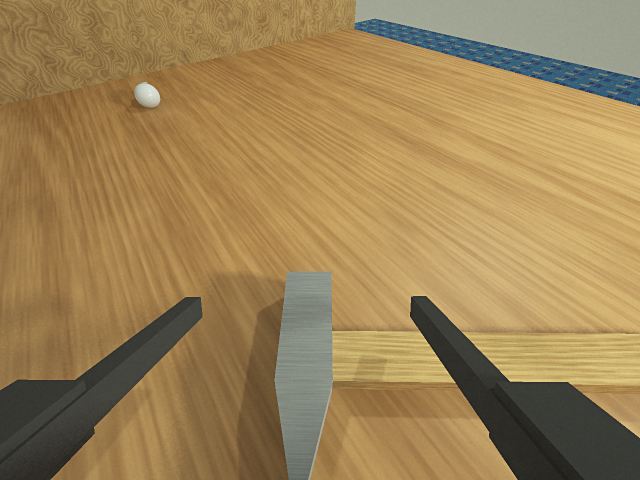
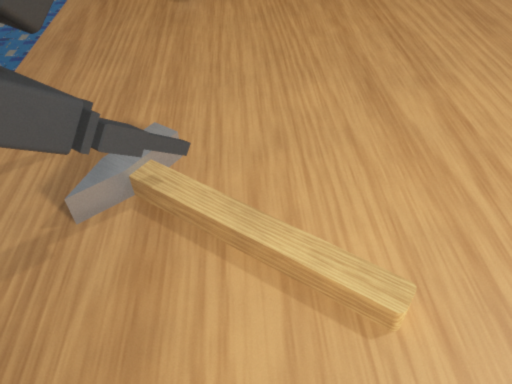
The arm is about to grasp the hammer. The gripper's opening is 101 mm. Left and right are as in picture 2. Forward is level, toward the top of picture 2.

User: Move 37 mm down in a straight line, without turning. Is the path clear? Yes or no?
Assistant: No
